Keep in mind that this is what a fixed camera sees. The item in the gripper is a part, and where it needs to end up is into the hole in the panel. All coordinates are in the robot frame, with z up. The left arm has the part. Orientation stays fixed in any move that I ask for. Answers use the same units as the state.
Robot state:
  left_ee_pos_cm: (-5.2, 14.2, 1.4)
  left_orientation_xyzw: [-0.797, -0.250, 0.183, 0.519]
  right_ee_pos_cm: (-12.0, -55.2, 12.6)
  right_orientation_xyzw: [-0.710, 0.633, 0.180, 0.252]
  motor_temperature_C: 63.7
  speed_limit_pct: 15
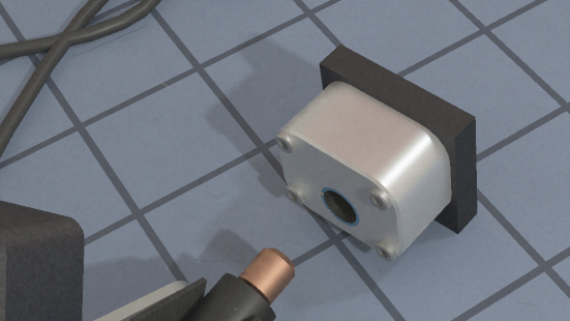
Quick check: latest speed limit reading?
15%
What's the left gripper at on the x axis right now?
-5.2 cm
